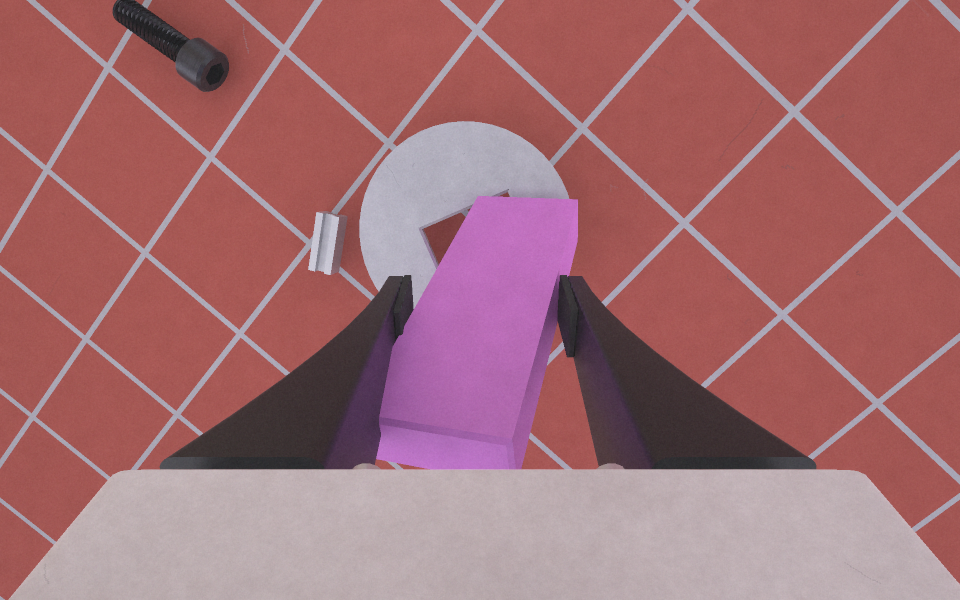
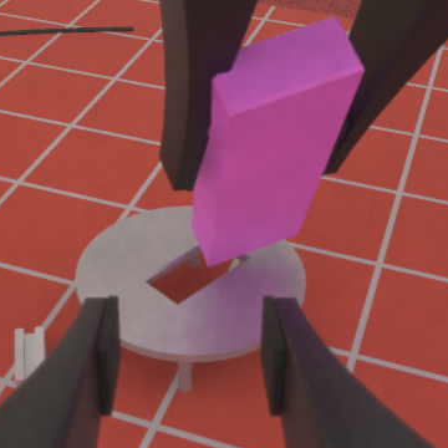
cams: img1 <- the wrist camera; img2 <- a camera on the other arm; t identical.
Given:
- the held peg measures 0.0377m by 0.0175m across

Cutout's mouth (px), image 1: (472, 231)
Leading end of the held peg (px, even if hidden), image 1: (528, 216)
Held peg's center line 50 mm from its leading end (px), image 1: (496, 298)
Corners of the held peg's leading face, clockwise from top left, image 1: (482, 197), (575, 200), (575, 236), (486, 231)
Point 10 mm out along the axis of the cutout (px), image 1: (469, 233)
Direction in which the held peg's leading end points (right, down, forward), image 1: [0.27, -0.63, 0.73]
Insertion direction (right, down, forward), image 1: [0.11, -0.21, 0.97]
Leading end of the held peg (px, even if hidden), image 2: (244, 232)
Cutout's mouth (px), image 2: (197, 268)
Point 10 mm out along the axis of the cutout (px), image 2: (197, 247)
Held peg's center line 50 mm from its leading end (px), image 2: (259, 170)
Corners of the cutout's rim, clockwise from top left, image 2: (144, 279), (214, 237), (247, 257), (177, 302)
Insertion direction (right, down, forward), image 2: [-0.02, 0.71, 0.70]
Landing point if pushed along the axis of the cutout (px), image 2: (243, 246)
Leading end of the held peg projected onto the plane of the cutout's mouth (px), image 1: (528, 215)
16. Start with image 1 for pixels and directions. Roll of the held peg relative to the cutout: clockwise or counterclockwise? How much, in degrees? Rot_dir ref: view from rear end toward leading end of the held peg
Clockwise, 22°
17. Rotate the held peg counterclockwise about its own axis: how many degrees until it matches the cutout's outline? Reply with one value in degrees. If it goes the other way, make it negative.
+22
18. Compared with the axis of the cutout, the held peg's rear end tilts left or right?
Left
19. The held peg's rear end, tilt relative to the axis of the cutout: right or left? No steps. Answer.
Left
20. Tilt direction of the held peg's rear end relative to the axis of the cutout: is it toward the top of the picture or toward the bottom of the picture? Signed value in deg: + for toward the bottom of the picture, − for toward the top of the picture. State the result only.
+28
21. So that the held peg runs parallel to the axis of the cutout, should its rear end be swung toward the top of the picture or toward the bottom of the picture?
Up
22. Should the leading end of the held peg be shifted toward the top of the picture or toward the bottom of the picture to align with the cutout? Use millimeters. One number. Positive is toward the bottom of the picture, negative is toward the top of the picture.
+6.4
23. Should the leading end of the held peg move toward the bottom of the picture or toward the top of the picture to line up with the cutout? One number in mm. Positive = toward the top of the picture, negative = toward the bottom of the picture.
-6.4
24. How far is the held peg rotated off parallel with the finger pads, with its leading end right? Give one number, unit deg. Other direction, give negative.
+15
